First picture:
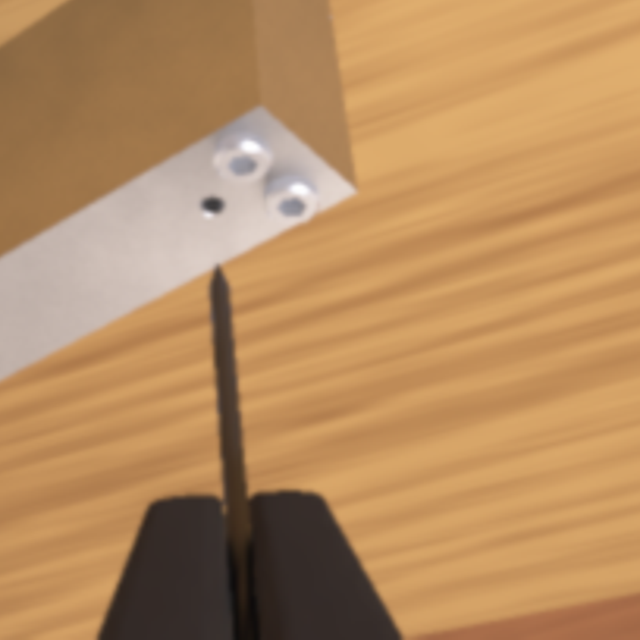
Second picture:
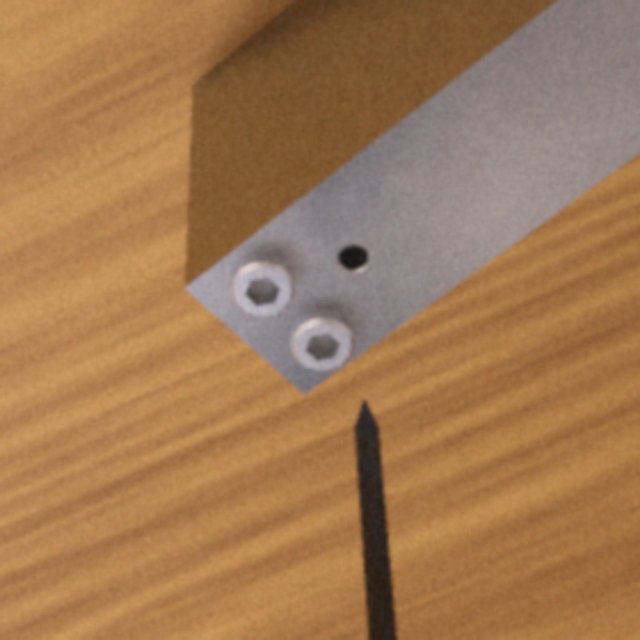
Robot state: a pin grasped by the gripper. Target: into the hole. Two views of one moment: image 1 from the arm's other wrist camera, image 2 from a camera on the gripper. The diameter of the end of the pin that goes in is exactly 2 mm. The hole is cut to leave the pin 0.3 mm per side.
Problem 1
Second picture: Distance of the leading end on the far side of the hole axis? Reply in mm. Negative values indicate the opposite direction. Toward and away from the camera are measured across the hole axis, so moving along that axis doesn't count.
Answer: 6
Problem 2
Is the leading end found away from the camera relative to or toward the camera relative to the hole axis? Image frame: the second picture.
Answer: Away
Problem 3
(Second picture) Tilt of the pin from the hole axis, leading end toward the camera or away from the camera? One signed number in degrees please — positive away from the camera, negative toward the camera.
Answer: -5
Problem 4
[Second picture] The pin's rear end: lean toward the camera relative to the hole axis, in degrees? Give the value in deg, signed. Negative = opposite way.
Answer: -5
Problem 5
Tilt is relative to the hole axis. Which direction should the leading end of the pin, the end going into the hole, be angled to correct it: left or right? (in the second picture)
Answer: left
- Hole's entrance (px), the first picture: (212, 206)
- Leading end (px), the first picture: (217, 263)
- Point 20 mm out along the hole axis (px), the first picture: (217, 376)
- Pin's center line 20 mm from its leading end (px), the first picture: (231, 449)
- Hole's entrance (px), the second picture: (353, 259)
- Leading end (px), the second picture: (364, 401)
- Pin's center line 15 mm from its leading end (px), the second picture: (376, 553)
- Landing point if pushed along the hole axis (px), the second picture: (352, 313)
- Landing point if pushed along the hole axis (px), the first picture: (214, 168)
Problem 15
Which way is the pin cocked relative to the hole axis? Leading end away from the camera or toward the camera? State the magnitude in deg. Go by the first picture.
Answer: 5° away
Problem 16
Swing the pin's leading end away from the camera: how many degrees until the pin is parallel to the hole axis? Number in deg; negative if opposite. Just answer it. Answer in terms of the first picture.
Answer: -5
